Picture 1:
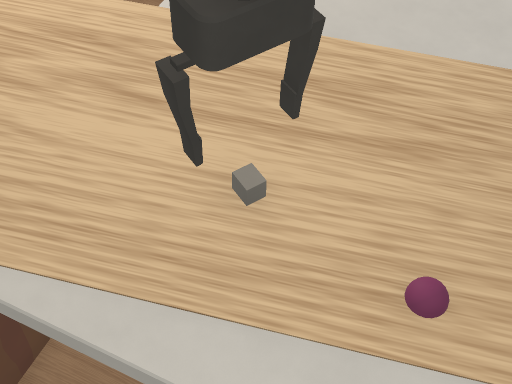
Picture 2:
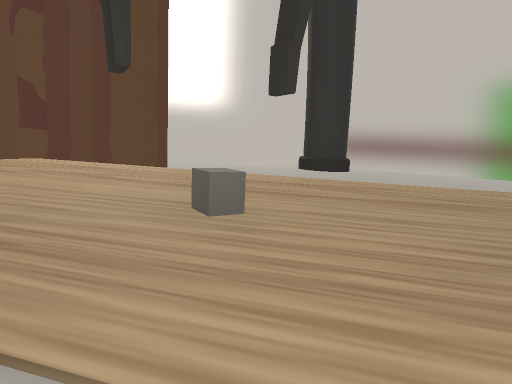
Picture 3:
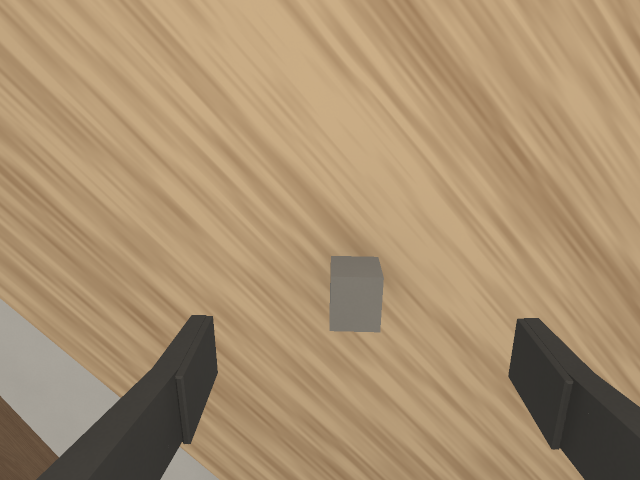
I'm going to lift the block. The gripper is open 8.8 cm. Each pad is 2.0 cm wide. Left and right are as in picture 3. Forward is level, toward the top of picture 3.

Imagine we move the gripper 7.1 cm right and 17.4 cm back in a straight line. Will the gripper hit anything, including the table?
No.
